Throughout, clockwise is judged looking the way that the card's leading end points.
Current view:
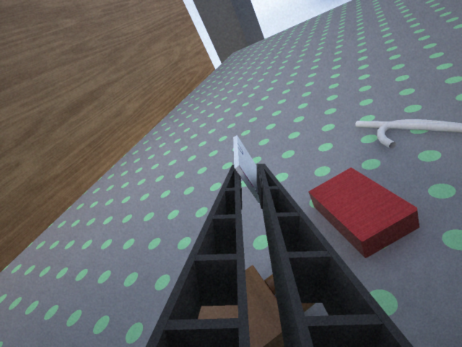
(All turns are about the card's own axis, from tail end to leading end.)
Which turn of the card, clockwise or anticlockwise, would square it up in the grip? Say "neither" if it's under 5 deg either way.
Clockwise
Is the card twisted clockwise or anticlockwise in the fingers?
Anticlockwise
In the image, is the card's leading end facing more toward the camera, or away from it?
Away
